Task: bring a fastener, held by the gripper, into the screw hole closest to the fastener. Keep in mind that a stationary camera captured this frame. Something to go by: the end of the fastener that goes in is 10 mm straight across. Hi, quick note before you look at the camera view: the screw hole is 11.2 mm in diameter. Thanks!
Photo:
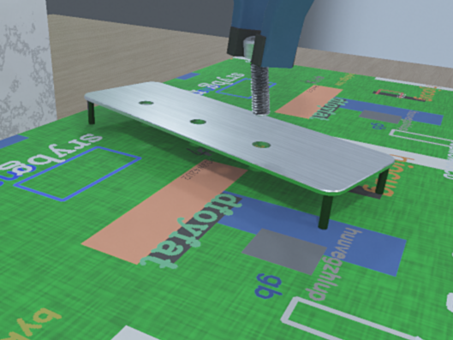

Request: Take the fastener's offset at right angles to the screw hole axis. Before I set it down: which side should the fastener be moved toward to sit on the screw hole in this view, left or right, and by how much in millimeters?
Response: Right, 2.0 millimeters
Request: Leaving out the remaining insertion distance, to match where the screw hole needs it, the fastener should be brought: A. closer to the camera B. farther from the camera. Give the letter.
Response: B
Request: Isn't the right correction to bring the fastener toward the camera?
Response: No
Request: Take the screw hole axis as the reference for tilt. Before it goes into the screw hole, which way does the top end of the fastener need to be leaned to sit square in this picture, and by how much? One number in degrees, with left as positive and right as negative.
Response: -7.5°
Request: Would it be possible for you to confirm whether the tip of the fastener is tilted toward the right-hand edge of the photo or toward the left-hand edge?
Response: It is tilted toward the right-hand edge.
